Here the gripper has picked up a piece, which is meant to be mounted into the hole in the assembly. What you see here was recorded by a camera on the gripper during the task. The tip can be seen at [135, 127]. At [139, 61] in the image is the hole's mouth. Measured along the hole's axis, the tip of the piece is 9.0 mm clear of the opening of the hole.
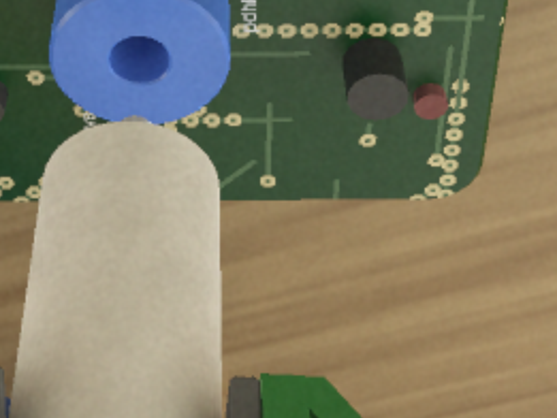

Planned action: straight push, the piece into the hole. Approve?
Yes. It's lined up and straight, so guide it straight in.
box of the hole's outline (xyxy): [109, 37, 169, 84]
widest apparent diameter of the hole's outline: 61 px
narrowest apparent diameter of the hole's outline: 46 px
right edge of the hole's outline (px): [169, 63]
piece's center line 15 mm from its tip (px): [126, 260]
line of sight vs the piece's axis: 43°
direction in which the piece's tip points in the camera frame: [0.00, -0.56, 0.83]
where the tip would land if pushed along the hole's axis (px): [139, 61]
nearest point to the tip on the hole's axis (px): [135, 127]
